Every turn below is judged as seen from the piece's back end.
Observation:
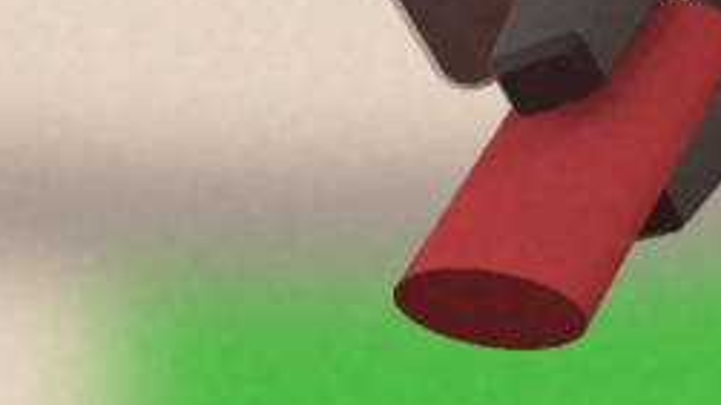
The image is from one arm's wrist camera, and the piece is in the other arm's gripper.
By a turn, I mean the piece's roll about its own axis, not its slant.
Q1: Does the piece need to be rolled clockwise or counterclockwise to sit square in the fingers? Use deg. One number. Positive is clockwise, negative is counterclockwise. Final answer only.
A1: 19
